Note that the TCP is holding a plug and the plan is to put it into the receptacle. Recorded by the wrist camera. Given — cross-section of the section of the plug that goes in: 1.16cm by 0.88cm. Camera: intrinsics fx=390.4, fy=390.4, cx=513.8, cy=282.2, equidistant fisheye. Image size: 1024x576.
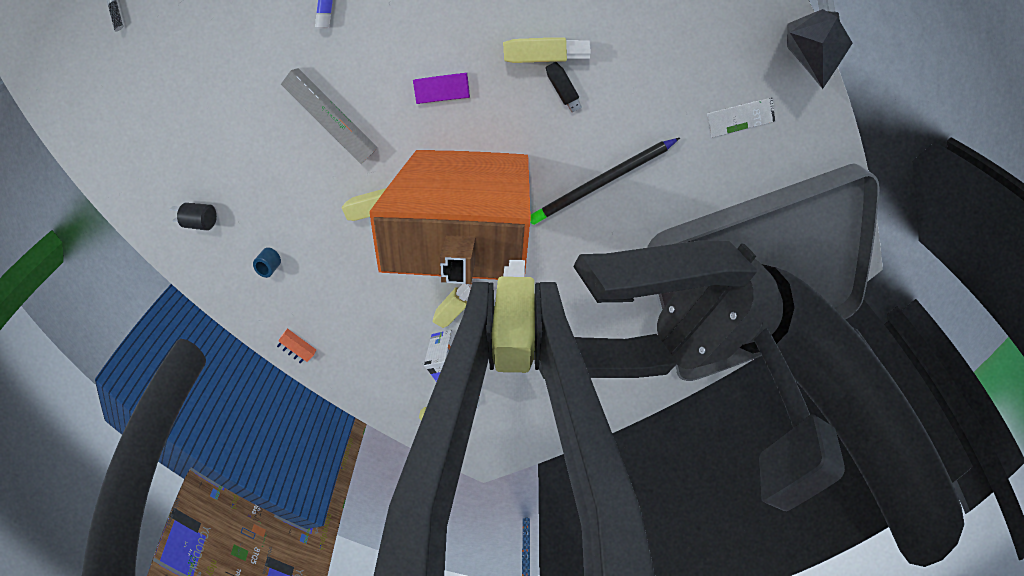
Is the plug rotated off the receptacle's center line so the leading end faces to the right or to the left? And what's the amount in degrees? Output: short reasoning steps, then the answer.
Leading end at (517, 271)
50 mm back along its center line: (512, 353)
If it were straight, that would be at (515, 356)
The difference has a component of 2.7 px to the left
At about 2.94 px/mm, that's 2.7 / 2.94 = 0.9 mm
Its back end leans asin(0.9 / 50) = 1° that way, so its leading end points to the right
Final answer: Right, 1°

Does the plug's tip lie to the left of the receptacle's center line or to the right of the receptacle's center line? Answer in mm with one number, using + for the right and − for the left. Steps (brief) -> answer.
Leading end at (517, 271), receptacle at (455, 270)
Gap along the axis ≈ 3.0 mm
Pushed straight in, it lands at (517, 267)
Its miss has a component of 60.6 px to the right
Scale that way ≈ 2.23 px/mm
Offset = 60.6 / 2.23 = 27.2 mm
Final answer: 27.2

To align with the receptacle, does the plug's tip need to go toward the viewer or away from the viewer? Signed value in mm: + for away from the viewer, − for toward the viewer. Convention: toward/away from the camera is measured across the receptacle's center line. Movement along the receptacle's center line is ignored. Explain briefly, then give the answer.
Leading end at (517, 271), receptacle at (455, 270)
Gap along the axis ≈ 3.0 mm
Pushed straight in, it lands at (517, 267)
Its miss has a component of 12.1 px toward the viewer
Scale that way ≈ 1.83 px/mm
Offset = 12.1 / 1.83 = 6.6 mm
Final answer: 6.6

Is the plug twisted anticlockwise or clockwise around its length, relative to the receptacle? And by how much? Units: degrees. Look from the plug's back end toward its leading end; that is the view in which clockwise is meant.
Anticlockwise, 4°

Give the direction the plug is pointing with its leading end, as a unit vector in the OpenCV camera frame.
[0.03, -0.58, 0.81]

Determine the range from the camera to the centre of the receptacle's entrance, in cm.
17.7 cm
